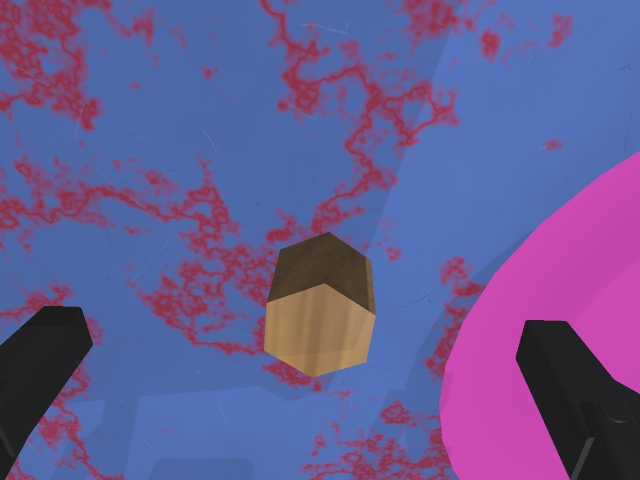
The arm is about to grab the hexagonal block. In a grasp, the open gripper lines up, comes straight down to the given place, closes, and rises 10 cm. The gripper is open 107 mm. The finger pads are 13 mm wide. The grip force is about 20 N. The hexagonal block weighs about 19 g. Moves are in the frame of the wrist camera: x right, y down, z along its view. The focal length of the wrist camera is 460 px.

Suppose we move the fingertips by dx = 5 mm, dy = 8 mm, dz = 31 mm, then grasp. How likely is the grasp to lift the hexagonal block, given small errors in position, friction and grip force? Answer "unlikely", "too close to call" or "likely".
too close to call

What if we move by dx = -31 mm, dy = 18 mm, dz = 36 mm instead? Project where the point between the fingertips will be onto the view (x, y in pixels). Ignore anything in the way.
(210, 366)

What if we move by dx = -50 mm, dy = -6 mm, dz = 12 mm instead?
(116, 301)

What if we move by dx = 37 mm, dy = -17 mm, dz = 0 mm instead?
(450, 265)

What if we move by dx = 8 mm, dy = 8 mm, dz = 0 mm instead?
(332, 366)

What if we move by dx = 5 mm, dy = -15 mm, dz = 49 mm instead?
(318, 262)
